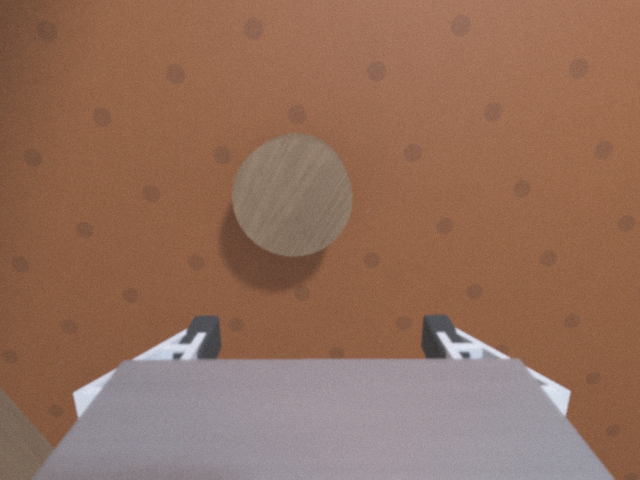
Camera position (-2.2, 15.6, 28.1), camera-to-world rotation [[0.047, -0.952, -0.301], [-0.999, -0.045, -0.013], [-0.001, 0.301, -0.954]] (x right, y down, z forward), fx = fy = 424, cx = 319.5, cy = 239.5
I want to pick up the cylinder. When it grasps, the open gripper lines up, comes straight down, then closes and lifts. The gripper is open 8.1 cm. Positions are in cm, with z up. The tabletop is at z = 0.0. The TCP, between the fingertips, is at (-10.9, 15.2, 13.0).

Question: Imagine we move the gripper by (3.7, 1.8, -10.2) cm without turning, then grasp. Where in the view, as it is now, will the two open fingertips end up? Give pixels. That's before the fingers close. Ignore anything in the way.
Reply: (227, 191) and (360, 190)

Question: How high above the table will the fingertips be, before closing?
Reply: 2.7 cm

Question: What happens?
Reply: It's held firmly, and lifts cleanly.

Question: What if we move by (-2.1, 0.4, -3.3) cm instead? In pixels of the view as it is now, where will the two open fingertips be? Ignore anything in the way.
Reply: (228, 334) and (393, 334)

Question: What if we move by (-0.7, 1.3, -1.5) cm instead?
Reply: (200, 328) and (383, 327)
